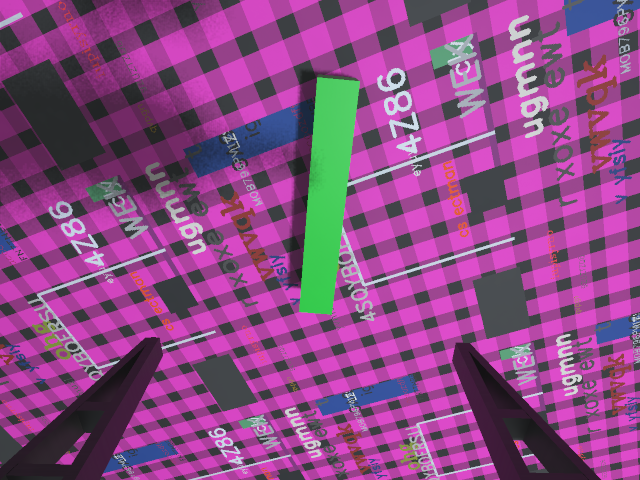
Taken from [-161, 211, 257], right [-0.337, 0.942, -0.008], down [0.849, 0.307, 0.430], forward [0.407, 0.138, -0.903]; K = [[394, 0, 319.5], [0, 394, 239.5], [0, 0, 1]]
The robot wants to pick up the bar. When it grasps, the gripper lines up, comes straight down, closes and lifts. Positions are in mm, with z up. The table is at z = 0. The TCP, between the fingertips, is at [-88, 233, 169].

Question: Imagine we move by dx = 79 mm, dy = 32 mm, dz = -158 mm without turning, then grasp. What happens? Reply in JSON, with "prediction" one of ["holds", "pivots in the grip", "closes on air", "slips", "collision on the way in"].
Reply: {"prediction": "holds"}

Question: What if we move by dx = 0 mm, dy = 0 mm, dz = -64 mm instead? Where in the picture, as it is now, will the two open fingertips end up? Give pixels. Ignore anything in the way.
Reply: [216, 245] and [409, 249]

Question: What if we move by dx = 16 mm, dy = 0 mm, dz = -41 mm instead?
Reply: [193, 306] and [402, 310]
